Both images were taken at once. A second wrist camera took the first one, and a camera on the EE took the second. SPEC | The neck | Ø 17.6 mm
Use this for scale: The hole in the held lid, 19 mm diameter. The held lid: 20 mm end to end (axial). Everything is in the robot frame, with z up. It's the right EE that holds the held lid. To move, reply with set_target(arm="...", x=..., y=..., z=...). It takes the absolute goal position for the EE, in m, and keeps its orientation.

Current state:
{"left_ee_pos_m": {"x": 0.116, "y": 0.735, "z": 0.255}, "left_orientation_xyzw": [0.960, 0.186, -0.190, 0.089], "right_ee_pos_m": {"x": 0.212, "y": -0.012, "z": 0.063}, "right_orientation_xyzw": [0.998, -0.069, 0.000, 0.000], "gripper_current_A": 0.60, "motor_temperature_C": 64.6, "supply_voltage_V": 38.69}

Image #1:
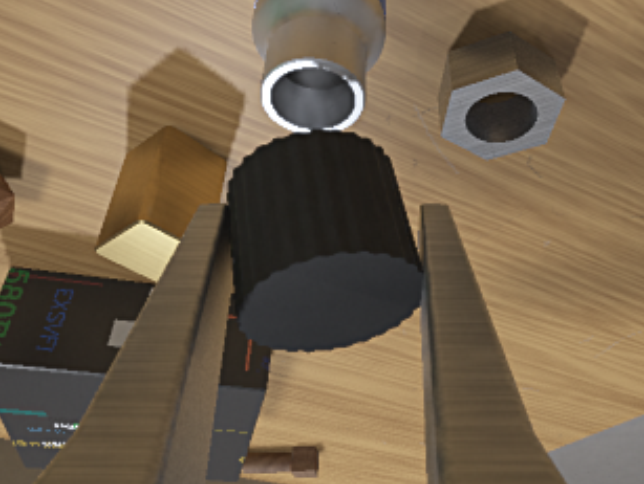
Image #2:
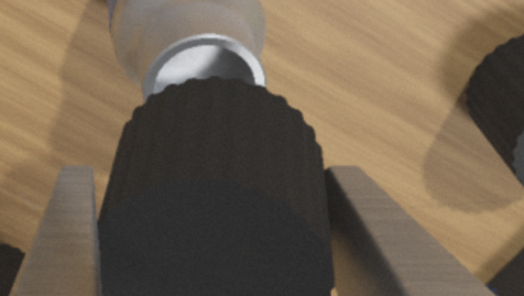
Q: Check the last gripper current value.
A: 0.60 A
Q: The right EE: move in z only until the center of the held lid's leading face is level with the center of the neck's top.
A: set_target(arm="right", x=0.212, y=-0.012, z=0.045)
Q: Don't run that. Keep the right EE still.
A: set_target(arm="right", x=0.212, y=-0.012, z=0.063)
